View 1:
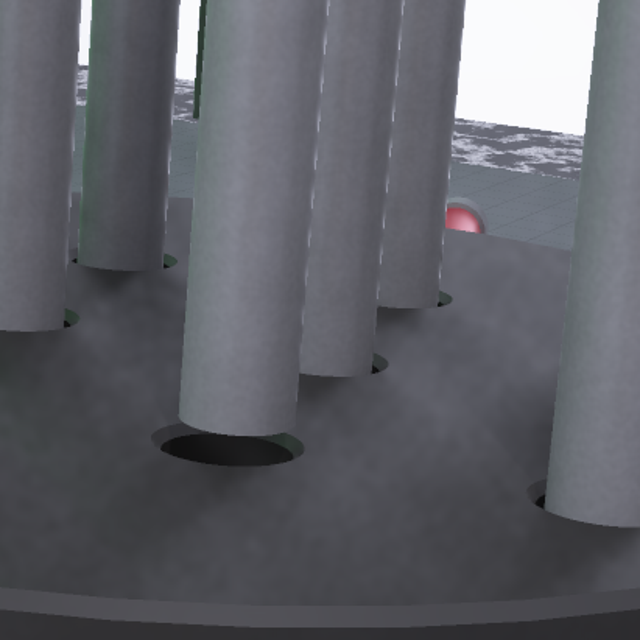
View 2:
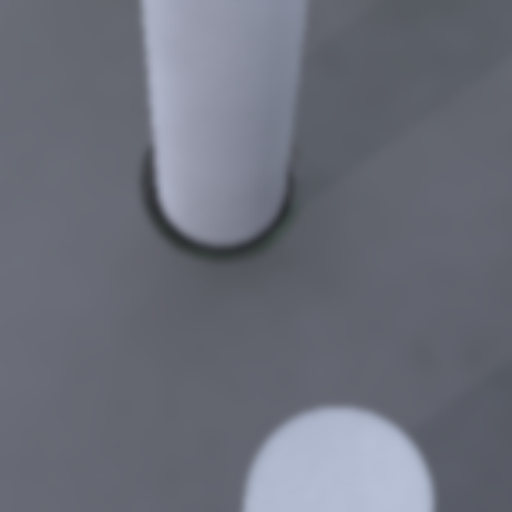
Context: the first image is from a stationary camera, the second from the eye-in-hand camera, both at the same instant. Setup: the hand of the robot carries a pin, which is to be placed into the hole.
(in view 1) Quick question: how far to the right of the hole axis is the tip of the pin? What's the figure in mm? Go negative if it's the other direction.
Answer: 1

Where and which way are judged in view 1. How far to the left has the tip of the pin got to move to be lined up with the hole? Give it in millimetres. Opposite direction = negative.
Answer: 1

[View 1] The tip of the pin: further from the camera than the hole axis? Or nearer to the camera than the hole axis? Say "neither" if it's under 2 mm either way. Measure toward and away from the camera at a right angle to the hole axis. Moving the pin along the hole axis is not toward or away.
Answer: neither
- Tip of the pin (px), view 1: (236, 419)
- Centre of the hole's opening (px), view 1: (227, 443)
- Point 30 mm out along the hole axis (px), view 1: (248, 162)
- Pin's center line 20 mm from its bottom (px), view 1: (250, 232)
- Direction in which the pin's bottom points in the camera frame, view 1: [-0.08, 0.97, 0.23]
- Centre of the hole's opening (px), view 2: (222, 181)
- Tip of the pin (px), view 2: (221, 182)
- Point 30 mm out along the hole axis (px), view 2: (224, 87)
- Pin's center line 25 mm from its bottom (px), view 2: (223, 105)
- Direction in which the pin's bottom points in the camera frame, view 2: [-0.03, 0.34, 0.94]
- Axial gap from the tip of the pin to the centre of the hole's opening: 3 mm
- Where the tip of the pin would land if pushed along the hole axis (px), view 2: (221, 190)
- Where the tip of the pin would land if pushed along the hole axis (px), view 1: (235, 444)

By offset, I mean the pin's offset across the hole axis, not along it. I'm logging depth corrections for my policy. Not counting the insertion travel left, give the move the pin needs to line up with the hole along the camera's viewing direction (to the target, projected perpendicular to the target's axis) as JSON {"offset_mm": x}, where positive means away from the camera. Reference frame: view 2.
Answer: {"offset_mm": 1}

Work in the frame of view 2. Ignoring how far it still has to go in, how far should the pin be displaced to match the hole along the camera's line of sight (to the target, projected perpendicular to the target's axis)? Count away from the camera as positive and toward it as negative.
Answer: +1 mm
